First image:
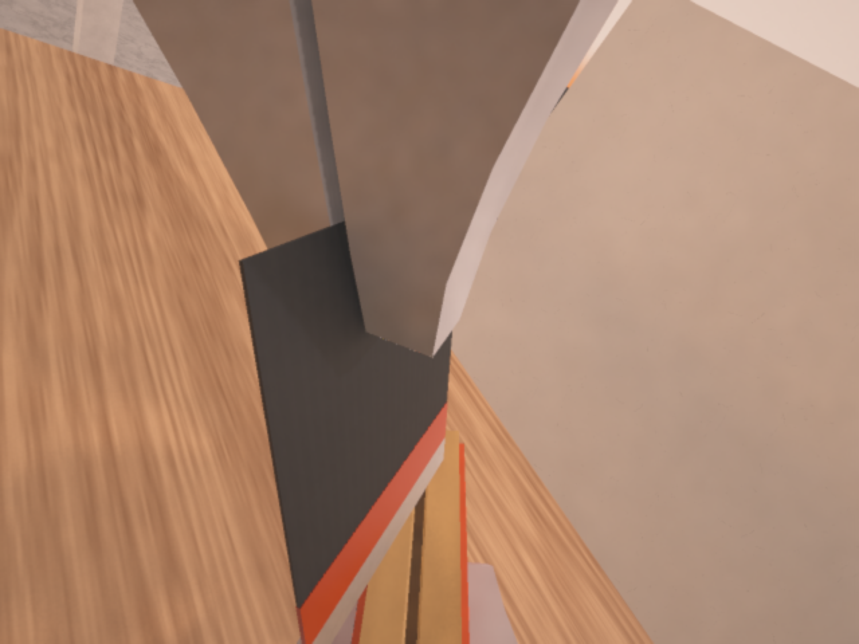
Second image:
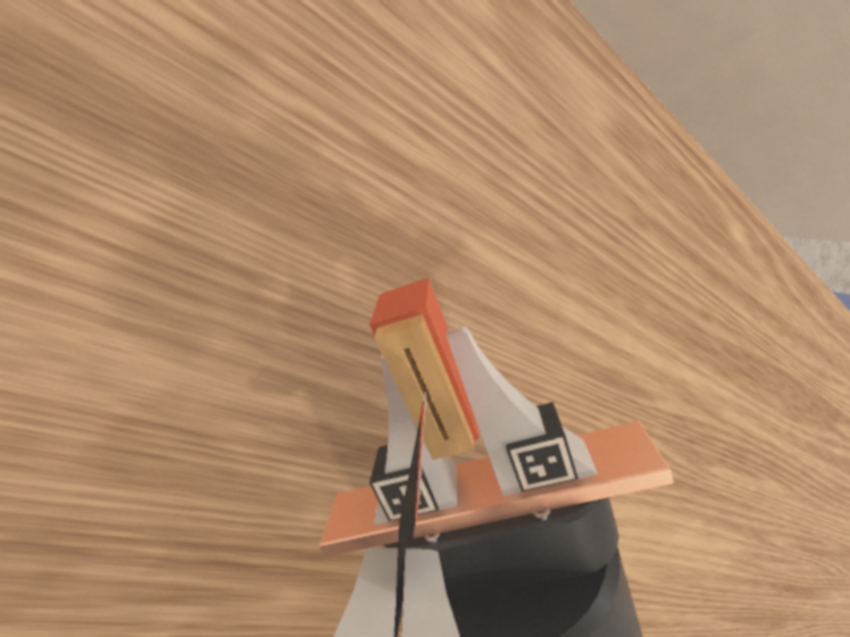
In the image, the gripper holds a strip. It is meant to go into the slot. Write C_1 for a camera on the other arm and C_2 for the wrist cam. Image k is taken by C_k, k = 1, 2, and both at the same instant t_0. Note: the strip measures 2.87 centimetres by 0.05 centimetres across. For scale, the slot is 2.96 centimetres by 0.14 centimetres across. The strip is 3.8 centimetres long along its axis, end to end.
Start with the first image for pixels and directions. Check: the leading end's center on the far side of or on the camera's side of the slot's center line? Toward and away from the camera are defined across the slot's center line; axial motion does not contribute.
Camera's side
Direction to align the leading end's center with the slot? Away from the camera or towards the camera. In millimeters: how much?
5 mm away
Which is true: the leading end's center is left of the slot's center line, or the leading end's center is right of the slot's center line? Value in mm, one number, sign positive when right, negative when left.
-3
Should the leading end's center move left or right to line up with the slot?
Right
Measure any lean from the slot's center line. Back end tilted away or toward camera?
away
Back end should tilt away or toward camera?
toward
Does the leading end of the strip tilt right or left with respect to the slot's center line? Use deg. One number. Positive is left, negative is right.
0
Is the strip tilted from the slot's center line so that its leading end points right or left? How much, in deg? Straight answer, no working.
0°
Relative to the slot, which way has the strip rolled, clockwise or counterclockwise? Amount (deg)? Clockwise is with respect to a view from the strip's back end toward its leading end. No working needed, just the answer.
23° clockwise
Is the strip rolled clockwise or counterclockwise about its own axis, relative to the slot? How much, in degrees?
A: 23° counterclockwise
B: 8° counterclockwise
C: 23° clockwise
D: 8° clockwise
C
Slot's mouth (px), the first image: (417, 541)
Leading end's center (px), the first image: (390, 541)
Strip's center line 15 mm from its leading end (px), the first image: (391, 440)
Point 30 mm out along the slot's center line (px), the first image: (428, 379)
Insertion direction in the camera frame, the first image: [-0.05, 0.81, 0.58]
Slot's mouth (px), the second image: (427, 397)
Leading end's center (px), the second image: (422, 445)
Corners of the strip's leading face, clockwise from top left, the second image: (424, 395), (426, 395), (420, 492), (418, 492)
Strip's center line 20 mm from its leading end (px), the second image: (411, 509)
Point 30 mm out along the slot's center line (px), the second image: (421, 494)
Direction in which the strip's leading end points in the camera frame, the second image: [0.10, -0.34, 0.94]
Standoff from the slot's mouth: 10 mm
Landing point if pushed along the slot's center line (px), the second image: (424, 417)
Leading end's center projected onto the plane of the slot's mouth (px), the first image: (390, 584)
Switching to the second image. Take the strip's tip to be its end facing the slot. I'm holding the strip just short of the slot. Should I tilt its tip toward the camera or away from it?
Toward the camera.
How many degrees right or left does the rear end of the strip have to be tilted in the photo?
4° right.
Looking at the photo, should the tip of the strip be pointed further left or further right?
It should be pointed further left.
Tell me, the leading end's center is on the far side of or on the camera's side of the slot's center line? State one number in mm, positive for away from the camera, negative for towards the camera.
6
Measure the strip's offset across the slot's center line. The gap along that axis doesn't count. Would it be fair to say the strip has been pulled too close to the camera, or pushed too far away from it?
pushed
